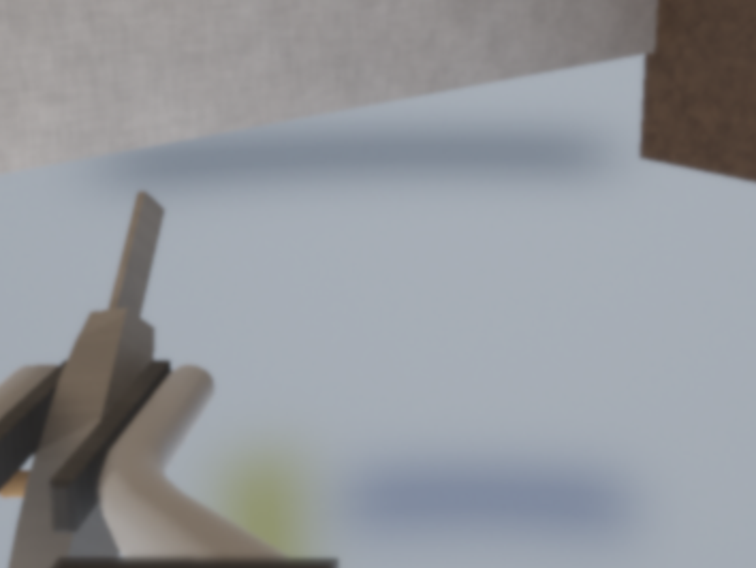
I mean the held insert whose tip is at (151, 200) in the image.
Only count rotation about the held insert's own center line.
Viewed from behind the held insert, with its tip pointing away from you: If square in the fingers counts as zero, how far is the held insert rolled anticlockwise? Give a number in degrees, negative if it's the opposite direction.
14

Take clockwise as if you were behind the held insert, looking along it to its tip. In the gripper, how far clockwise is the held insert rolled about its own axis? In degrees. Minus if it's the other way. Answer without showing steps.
-14

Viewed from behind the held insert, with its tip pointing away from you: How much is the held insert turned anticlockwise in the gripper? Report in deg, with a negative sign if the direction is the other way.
14
